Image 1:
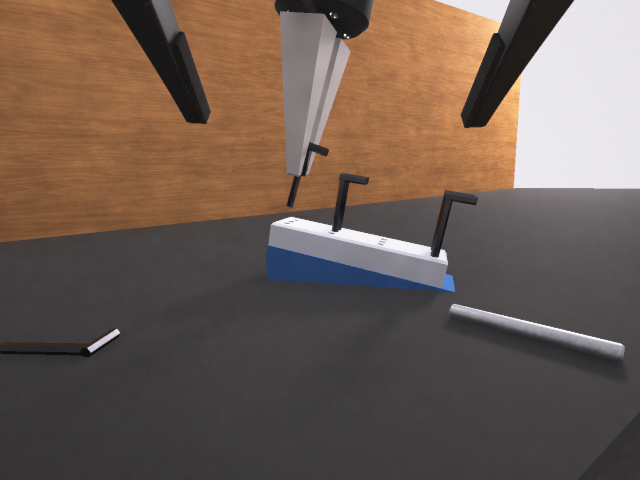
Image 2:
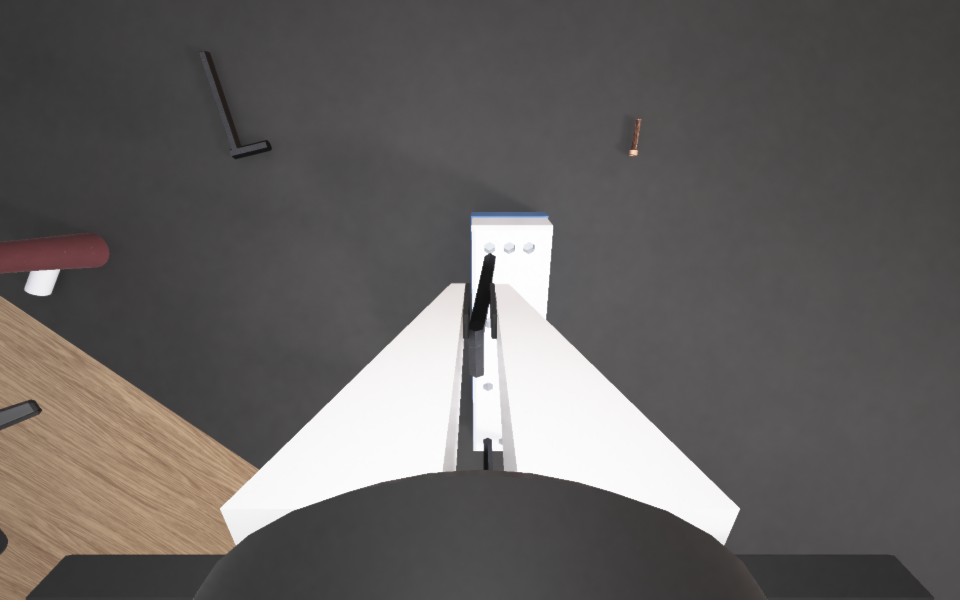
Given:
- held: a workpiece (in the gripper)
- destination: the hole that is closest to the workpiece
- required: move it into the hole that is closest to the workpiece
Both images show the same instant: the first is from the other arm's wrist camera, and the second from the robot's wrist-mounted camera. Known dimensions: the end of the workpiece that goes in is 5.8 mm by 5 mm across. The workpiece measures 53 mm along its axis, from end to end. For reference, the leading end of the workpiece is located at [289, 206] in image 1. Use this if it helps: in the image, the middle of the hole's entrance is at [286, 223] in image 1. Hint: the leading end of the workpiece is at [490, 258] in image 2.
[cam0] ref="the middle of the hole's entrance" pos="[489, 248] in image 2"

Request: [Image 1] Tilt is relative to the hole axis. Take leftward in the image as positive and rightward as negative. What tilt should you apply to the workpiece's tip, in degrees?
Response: -7°
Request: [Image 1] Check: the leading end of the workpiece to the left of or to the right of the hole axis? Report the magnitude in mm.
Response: right, 0.5 mm
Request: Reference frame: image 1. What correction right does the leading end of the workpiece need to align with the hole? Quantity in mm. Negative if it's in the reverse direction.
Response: -0.5
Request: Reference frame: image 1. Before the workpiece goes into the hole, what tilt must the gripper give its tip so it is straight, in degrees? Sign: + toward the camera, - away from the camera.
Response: +10°
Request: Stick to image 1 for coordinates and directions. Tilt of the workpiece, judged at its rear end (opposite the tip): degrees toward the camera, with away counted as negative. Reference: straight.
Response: 10°
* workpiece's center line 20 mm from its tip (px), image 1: [295, 183]
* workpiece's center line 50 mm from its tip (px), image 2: [476, 332]
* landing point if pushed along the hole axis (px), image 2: [489, 249]
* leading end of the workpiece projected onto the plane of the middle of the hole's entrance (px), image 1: [287, 223]
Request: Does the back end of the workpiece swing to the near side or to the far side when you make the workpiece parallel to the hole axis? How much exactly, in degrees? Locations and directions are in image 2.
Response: near side, 10°
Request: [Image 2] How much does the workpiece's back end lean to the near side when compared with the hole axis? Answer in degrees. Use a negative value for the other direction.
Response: -10
